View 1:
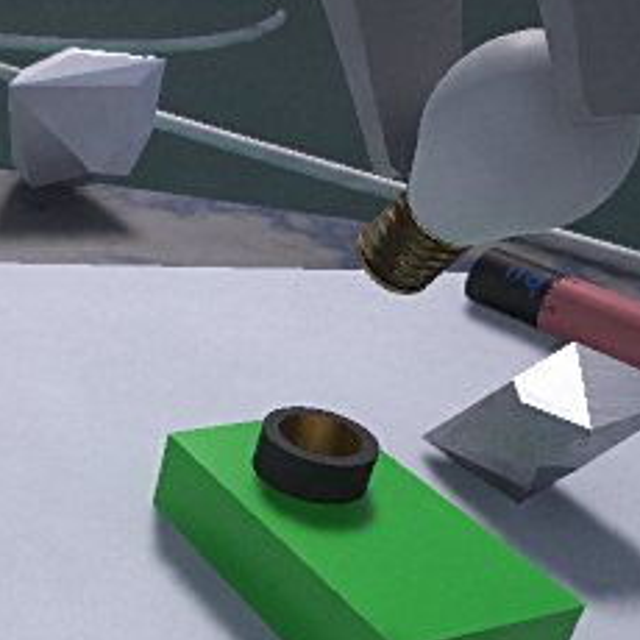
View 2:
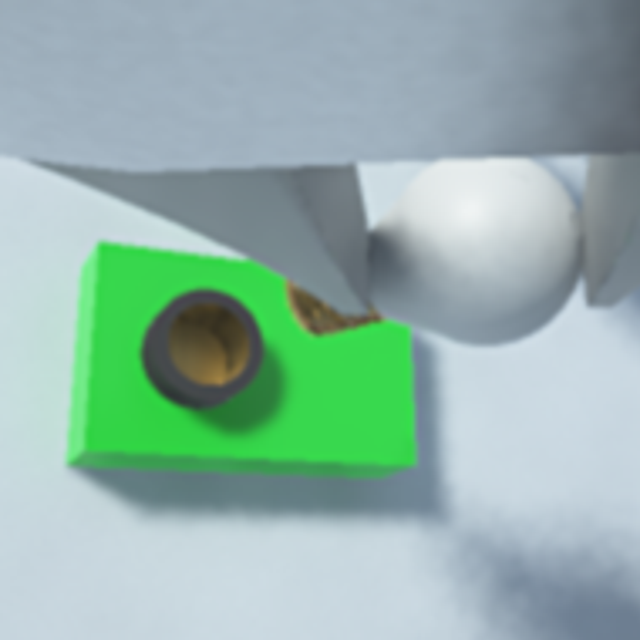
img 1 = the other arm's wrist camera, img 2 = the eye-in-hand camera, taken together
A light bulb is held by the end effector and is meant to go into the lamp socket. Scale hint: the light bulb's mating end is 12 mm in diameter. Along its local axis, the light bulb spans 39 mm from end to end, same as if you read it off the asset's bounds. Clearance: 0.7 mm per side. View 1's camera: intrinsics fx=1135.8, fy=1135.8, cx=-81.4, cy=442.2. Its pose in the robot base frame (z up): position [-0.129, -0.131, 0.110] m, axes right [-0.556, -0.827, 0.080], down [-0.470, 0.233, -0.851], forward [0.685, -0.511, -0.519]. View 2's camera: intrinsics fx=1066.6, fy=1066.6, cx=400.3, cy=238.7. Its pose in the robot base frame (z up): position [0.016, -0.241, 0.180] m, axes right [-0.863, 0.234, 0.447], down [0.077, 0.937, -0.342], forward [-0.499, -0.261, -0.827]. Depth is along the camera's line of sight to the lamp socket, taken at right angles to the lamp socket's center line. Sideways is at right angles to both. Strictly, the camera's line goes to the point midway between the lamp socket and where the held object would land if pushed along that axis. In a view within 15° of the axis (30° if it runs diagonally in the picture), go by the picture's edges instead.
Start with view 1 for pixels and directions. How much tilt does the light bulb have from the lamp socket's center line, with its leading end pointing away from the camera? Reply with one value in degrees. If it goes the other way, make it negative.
22
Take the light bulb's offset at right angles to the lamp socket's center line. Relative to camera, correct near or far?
Far
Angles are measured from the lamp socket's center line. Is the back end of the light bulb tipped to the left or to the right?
right
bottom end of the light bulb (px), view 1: (390, 262)
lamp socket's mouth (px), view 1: (320, 435)
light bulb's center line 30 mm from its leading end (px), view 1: (547, 114)
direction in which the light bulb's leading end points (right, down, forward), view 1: [-0.28, 0.46, 0.84]
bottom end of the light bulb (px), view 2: (309, 294)
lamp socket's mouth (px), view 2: (209, 343)
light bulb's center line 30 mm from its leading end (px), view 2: (509, 241)
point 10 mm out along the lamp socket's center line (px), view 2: (229, 325)
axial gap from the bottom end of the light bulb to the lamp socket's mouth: 31 mm
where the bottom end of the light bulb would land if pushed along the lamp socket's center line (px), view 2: (235, 353)
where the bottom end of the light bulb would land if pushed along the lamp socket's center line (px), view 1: (330, 449)
